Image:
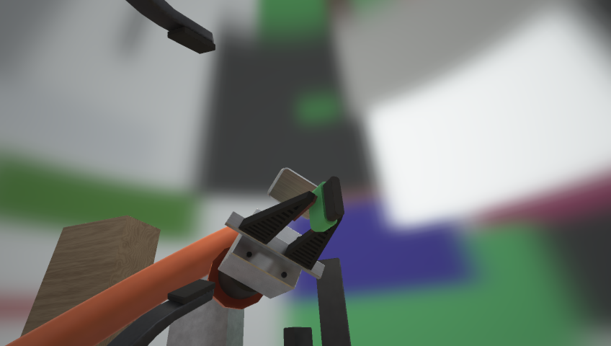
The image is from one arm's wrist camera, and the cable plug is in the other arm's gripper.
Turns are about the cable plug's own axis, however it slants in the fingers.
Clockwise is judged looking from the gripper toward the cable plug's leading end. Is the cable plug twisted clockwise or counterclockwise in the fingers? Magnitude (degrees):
27 degrees clockwise

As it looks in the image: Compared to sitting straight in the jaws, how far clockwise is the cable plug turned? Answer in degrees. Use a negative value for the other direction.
-27

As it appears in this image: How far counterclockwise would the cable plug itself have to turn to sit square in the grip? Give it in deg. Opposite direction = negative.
-27
